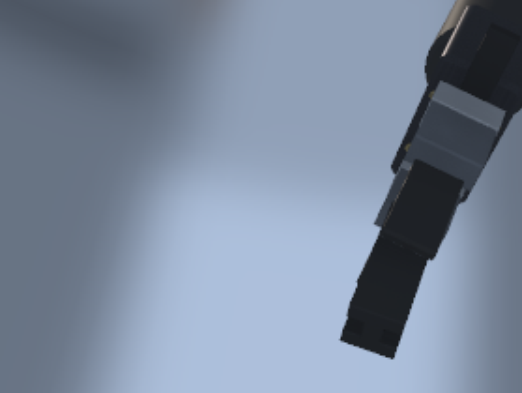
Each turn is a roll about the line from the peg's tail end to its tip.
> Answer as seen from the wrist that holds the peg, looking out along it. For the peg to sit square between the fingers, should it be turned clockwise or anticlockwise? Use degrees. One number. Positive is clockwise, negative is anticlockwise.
-7
